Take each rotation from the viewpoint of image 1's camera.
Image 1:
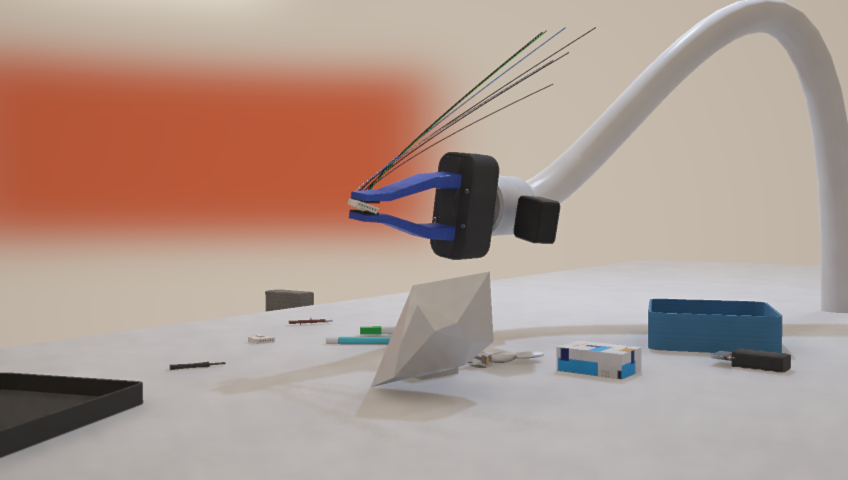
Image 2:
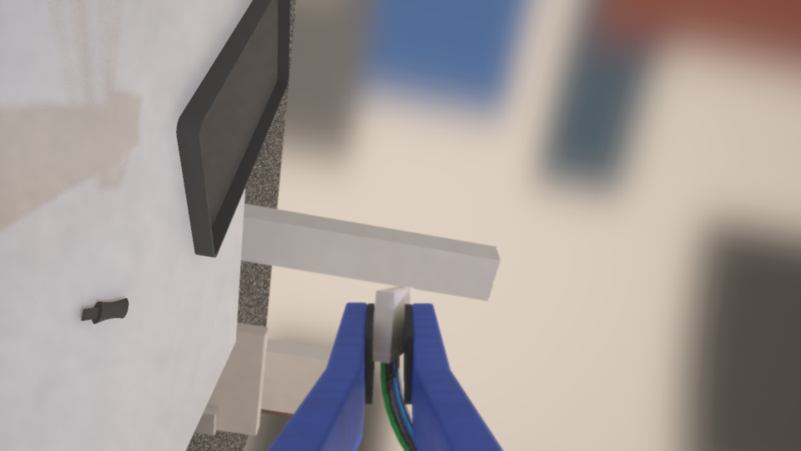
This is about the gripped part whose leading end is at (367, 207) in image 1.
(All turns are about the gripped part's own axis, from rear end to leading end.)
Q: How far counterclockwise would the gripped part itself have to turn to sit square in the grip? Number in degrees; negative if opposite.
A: 15
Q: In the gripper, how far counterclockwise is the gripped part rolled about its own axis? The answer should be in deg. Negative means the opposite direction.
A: -15
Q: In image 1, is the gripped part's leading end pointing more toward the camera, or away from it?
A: toward
